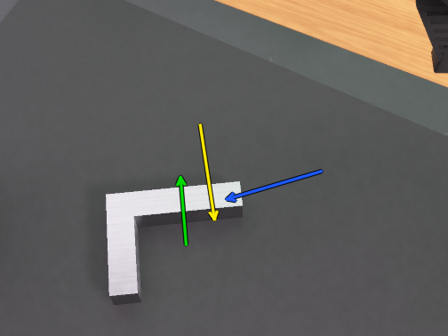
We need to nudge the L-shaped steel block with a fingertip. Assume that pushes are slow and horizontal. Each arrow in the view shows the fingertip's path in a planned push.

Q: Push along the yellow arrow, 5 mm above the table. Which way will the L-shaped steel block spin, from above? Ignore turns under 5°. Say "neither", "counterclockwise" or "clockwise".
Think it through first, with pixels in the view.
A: The push goes from (200, 124) to (214, 219).
In the view, it goes mostly down.
The center of mass is at (156, 225).
The push's line passes right of the center of mass.
Pushing down, right of the center of mass, turns it clockwise.
Answer: clockwise
